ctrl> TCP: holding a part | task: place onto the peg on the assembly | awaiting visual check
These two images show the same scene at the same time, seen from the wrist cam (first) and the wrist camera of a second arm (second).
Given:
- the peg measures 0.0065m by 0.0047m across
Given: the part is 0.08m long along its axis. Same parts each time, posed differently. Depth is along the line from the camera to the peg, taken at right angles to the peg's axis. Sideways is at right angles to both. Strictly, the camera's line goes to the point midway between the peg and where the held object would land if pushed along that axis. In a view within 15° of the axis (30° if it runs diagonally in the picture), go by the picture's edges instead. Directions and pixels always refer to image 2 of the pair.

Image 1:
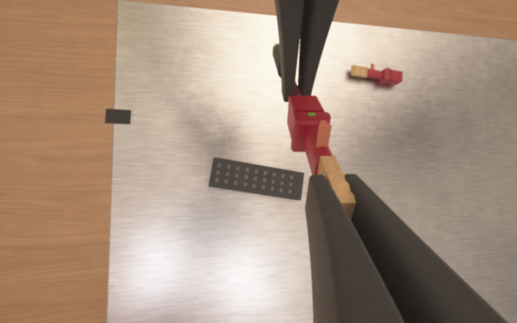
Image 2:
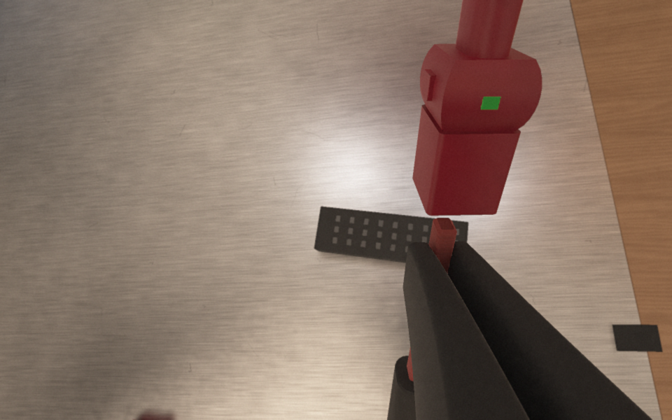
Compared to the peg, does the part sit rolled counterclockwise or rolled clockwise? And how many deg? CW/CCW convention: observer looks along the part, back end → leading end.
0°
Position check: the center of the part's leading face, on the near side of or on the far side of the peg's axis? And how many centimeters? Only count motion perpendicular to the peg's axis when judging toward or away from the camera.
0.00 cm
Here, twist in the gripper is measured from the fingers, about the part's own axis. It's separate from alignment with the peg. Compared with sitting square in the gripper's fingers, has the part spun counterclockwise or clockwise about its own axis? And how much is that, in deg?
0°
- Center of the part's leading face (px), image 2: [451, 194]
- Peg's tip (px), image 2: [445, 223]
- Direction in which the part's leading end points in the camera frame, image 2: [0.01, 0.82, 0.57]

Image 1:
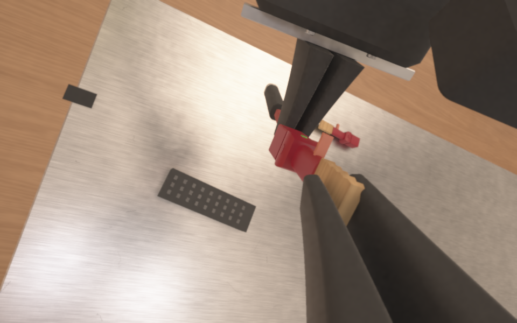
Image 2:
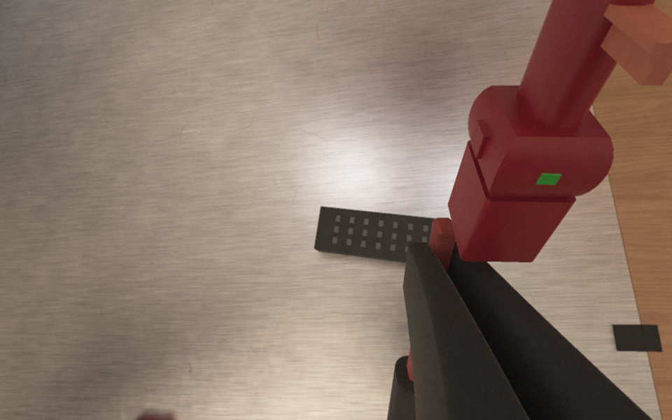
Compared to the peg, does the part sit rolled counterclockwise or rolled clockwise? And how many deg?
Clockwise, 3°
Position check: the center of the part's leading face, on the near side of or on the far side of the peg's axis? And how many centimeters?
Near side, 0.35 cm
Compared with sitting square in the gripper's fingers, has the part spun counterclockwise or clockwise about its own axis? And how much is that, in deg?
Clockwise, 22°
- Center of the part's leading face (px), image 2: [487, 230]
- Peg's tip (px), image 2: [445, 223]
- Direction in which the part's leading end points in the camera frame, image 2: [0.02, 0.67, 0.75]

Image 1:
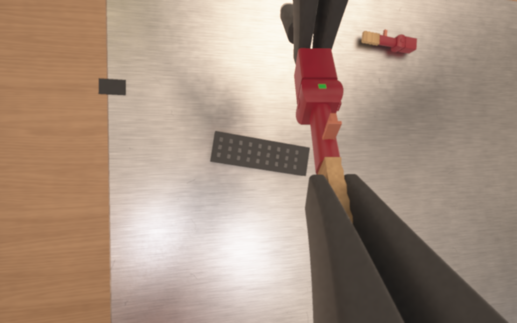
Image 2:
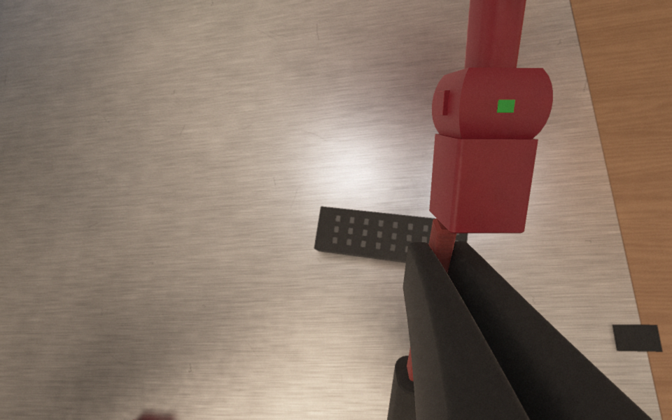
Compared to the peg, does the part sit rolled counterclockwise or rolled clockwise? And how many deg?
0°
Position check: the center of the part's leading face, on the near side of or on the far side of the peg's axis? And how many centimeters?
Near side, 0.45 cm
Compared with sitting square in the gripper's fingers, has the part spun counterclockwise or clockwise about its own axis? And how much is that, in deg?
0°
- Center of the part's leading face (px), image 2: [472, 221]
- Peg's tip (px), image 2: [445, 223]
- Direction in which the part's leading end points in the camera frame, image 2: [0.00, 0.96, 0.27]
